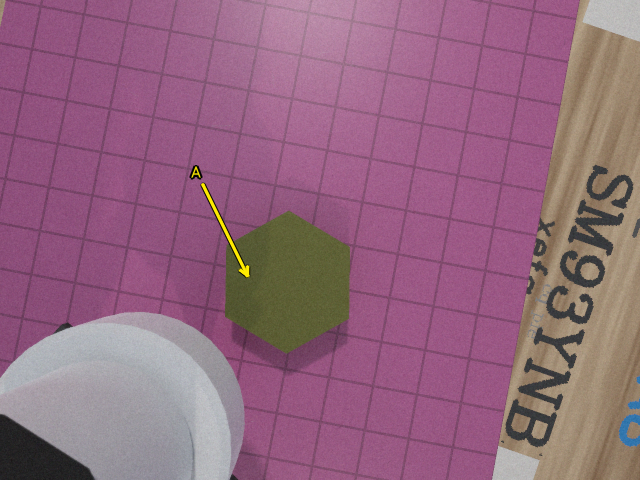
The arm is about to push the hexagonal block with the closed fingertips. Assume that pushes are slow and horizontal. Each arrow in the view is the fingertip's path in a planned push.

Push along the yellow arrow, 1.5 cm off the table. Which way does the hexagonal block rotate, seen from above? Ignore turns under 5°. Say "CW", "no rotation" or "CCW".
CCW
